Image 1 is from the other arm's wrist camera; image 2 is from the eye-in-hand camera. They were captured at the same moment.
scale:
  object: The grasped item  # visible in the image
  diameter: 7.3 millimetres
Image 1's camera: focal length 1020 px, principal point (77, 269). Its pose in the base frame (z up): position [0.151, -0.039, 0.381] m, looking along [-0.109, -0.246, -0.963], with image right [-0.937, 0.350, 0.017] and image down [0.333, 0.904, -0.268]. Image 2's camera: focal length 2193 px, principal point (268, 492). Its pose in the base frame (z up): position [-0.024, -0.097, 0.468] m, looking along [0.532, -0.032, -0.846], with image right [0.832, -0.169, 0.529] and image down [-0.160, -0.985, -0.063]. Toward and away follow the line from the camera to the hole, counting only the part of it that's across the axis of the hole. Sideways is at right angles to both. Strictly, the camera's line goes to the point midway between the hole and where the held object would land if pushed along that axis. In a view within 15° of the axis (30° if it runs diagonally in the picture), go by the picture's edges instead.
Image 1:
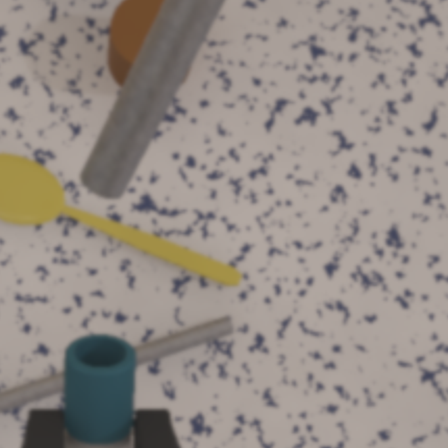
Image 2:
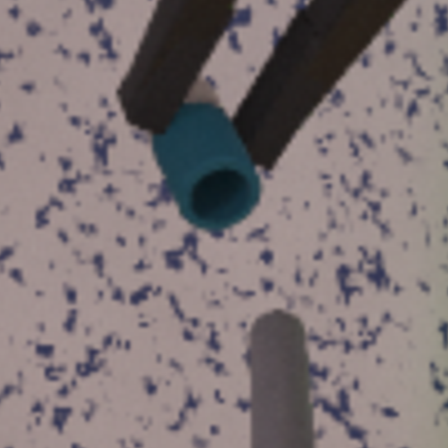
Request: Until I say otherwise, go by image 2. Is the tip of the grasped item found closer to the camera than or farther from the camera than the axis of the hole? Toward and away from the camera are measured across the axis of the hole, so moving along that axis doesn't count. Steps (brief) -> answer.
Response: Image 2: tip at (277, 337), hole at (220, 196)
Image 1: tip at (101, 184), hole at (100, 352)
Let g be the gap along the axis, d the offset away from image 2's camera, and s the offset to the right in image 2
s ≈ -1.3 mm
In image 2 it looks 19.0 mm out along the axis: 0.6 g + 0.8 d = 19.0
In image 1 it looks -0.5 mm across the axis (right is positive): -0.79 d - 0.61 s = -0.5
Solving: g = 29.5 mm, d = 1.6 mm
Answer: Farther

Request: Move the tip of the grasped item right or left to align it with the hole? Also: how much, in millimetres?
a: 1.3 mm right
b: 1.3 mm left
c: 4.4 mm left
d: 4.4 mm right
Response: a

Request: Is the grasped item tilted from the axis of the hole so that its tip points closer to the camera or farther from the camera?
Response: Farther

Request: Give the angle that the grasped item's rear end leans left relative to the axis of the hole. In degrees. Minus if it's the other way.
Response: 8
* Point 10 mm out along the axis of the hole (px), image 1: (101, 300)
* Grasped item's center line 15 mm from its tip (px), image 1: (143, 102)
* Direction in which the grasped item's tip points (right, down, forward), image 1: [-0.38, 0.73, 0.57]
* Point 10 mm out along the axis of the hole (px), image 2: (240, 237)
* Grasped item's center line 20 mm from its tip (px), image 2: (281, 397)
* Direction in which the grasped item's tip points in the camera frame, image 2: [-0.02, -0.42, 0.91]
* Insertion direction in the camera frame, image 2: [-0.28, -0.64, 0.71]
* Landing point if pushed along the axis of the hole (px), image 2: (215, 208)
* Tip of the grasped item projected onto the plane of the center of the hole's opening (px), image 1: (97, 345)
